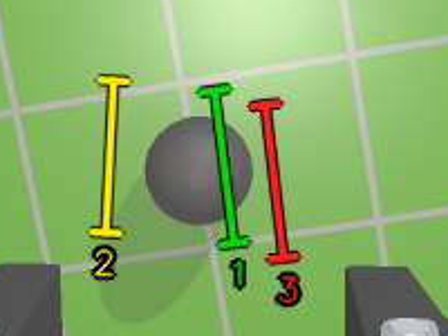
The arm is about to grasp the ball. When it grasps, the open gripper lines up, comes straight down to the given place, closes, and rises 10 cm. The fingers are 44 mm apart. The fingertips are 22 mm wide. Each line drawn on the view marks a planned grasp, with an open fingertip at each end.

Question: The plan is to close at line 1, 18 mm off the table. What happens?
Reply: It's held firmly, and lifts cleanly.
